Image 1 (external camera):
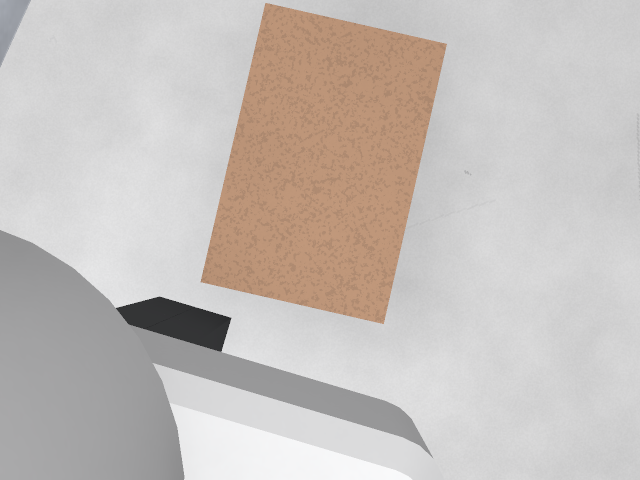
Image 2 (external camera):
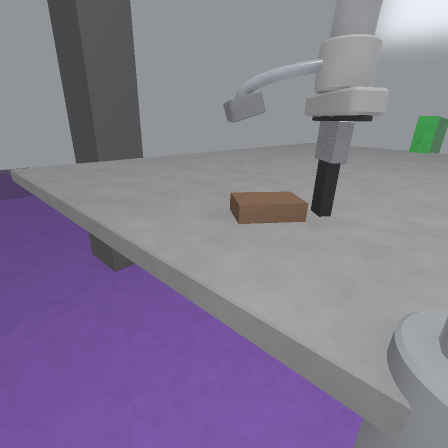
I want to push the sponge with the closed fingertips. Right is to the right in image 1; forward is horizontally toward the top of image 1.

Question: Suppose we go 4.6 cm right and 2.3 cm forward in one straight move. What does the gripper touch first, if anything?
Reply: The sponge
